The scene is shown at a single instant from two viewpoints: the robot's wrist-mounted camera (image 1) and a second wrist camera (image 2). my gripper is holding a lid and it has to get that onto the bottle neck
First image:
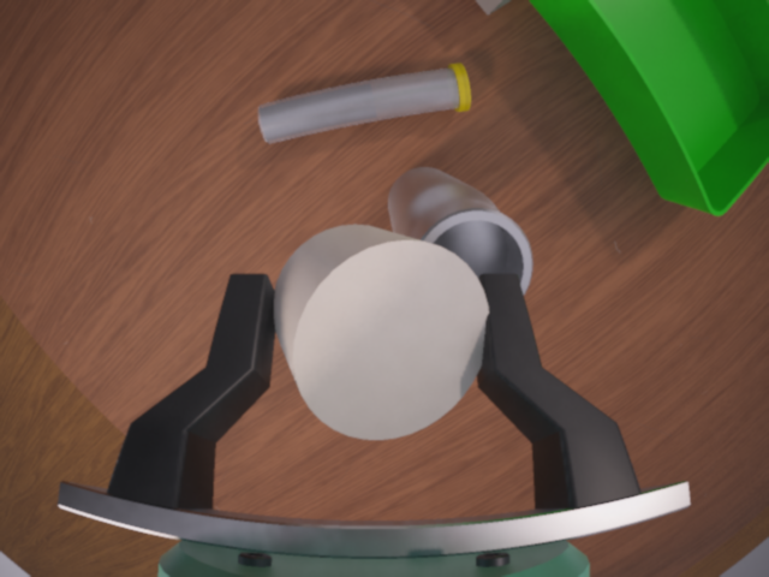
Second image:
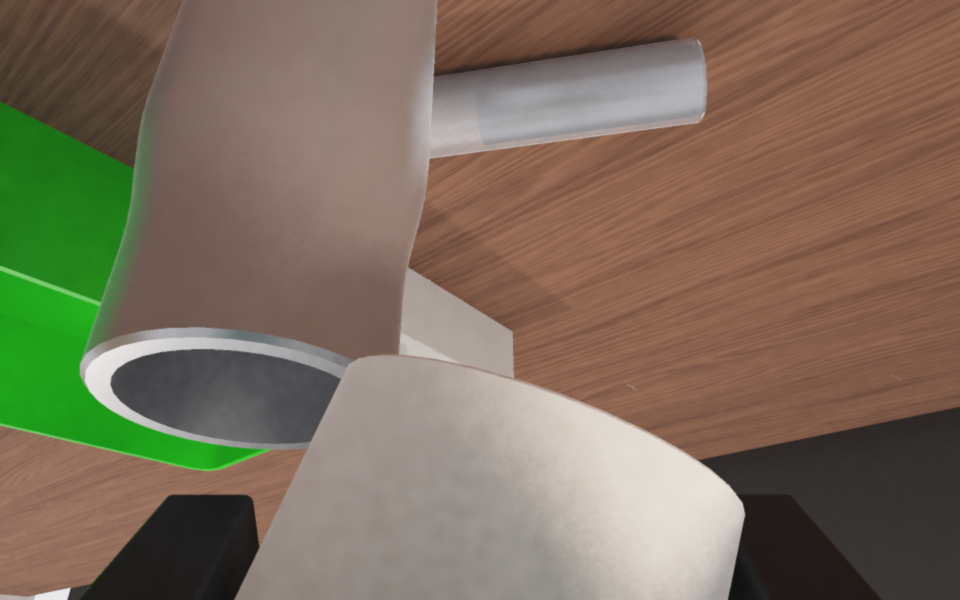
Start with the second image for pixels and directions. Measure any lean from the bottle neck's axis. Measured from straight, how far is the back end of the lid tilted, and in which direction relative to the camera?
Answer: 9°, away from the camera
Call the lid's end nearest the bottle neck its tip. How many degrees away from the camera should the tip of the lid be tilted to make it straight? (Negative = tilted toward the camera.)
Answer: 9°
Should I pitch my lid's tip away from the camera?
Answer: Yes.
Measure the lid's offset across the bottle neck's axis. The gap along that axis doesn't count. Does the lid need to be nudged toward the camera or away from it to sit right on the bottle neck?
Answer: Away from it
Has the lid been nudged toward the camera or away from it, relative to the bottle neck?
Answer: Toward it
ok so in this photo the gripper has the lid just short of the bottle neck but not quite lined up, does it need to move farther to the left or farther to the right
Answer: farther to the left
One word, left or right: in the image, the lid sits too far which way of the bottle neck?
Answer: right
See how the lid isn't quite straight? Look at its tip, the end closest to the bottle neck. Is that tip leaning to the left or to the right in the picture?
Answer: Right
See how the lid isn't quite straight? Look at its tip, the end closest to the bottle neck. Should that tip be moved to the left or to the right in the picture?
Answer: Left
